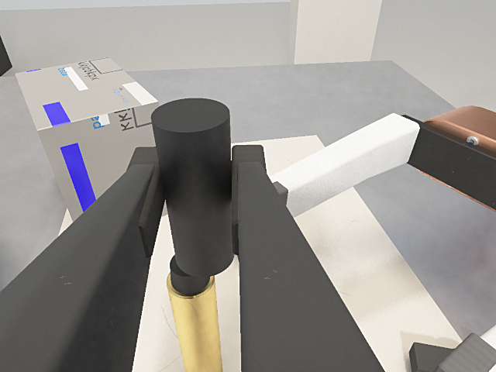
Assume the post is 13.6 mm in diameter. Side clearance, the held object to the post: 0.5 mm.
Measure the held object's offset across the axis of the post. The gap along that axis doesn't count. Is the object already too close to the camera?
Yes

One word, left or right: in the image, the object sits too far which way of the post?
right
